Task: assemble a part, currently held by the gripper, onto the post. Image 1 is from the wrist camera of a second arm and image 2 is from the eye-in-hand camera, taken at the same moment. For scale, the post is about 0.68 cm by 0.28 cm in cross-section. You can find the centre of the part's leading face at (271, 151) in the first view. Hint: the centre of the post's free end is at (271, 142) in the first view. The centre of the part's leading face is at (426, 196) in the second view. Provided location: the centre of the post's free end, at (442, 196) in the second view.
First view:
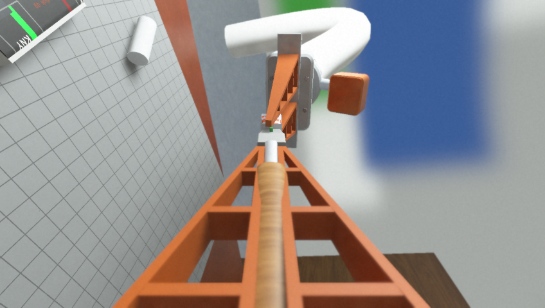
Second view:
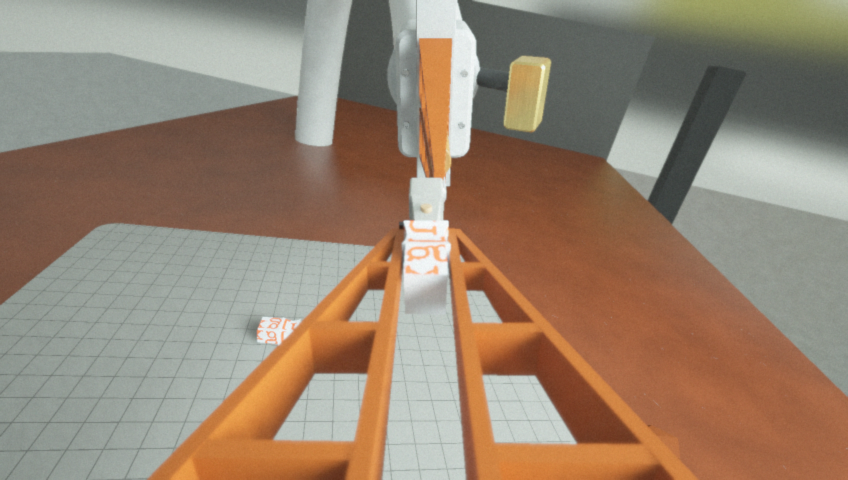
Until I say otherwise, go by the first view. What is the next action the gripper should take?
Move the part 6 mm toward the viewer. Then guide it straight on.
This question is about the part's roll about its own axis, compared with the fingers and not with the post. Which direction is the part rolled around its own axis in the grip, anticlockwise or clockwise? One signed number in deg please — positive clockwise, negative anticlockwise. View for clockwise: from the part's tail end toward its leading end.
0.0
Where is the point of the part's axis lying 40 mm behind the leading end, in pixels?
(271, 128)
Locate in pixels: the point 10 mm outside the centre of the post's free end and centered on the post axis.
(271, 135)
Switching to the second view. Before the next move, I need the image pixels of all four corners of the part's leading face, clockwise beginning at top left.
(410, 177), (442, 177), (441, 214), (410, 214)
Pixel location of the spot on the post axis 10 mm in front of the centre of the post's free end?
(443, 209)
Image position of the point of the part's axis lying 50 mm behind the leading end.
(425, 278)
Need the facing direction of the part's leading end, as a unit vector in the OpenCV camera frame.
[0.01, -0.55, 0.83]
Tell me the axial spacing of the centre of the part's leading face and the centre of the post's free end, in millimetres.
1 mm
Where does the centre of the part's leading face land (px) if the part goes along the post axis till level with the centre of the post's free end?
(426, 195)
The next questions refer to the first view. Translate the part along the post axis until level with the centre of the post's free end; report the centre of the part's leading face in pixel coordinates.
(271, 152)
